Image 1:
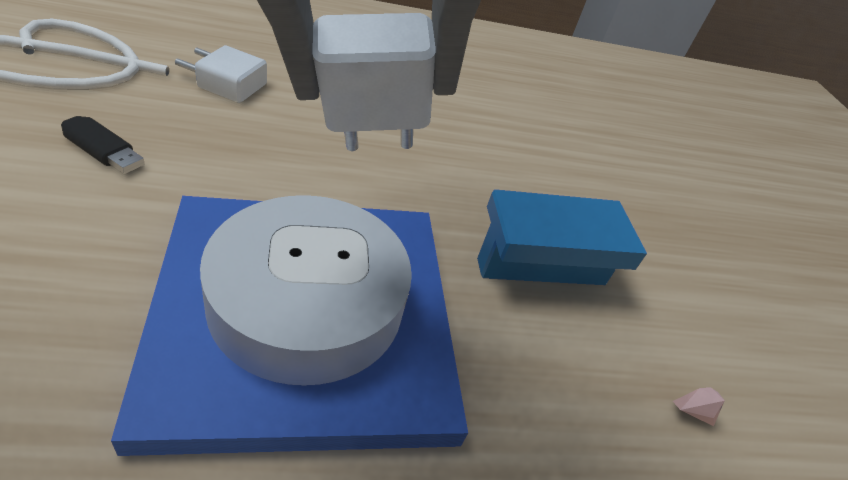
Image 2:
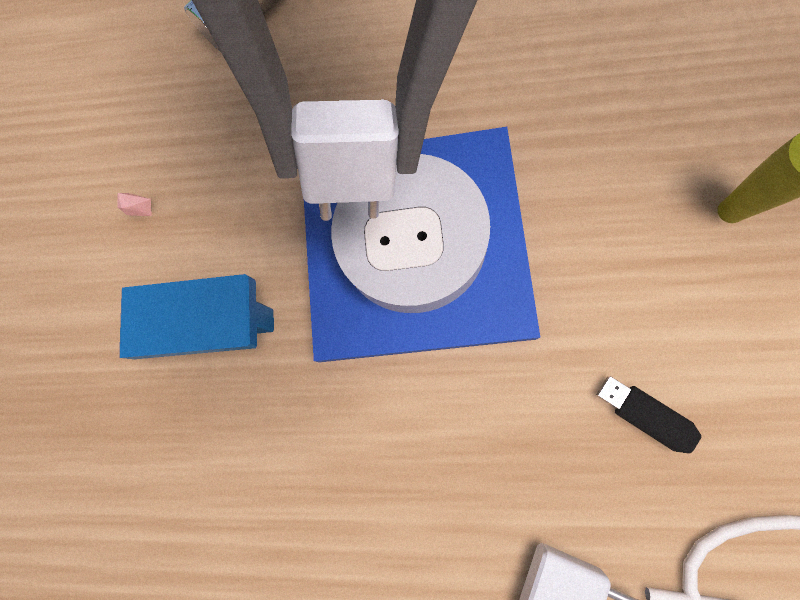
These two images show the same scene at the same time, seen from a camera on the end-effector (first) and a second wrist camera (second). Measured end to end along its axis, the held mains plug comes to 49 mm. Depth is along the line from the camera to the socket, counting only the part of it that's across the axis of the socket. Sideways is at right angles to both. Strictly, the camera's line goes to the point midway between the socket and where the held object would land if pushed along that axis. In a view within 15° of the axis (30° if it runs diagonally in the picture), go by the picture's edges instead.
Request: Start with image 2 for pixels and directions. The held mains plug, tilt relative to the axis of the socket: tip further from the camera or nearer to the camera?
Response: nearer
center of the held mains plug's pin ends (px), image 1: [379, 146]
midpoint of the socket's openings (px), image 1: [319, 253]
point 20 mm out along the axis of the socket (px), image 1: [323, 217]
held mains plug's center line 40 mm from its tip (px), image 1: [375, 59]
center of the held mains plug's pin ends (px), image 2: [349, 216]
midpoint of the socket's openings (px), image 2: [403, 238]
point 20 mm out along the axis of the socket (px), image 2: [399, 225]
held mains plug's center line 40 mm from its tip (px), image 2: [345, 140]
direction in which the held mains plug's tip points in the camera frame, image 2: [-0.04, 0.47, 0.88]
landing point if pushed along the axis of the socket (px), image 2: [370, 252]
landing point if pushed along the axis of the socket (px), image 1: [362, 246]
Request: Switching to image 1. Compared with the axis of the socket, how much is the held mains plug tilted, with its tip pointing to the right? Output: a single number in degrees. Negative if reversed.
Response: 8.8
